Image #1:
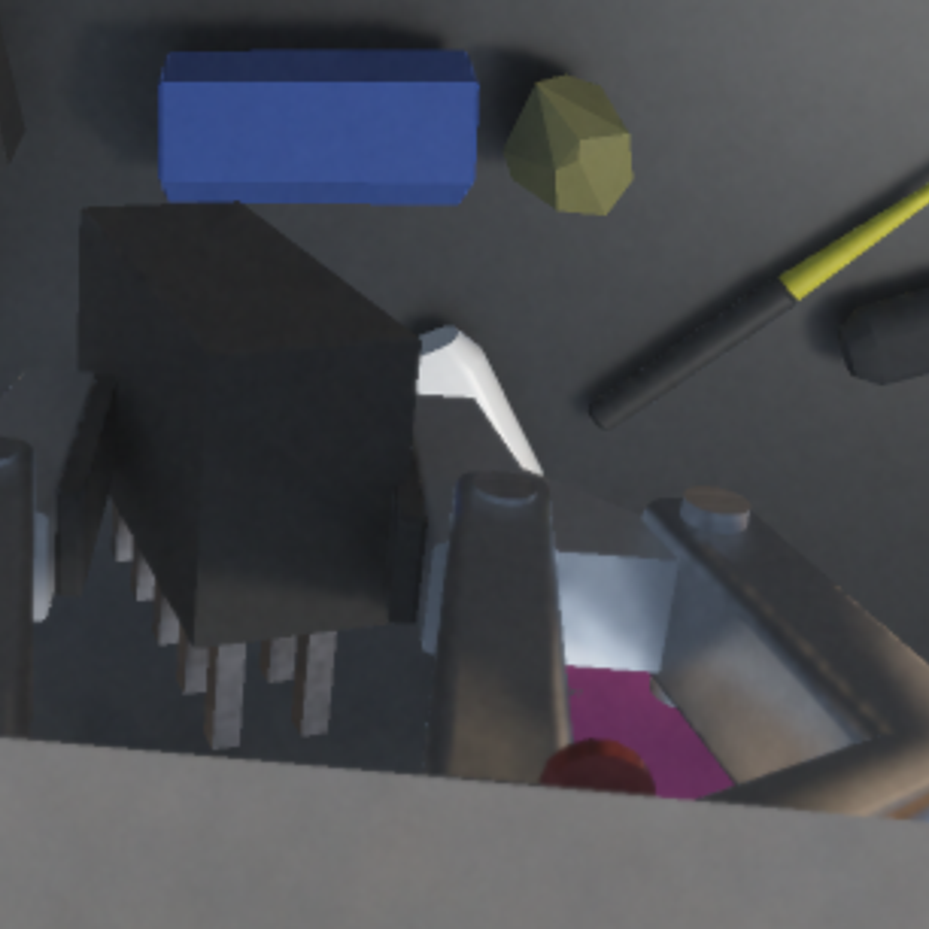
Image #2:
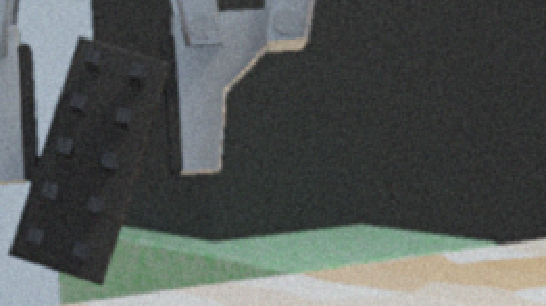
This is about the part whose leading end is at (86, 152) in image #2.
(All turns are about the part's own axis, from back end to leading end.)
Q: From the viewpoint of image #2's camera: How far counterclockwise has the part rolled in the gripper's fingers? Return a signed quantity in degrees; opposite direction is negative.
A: -21
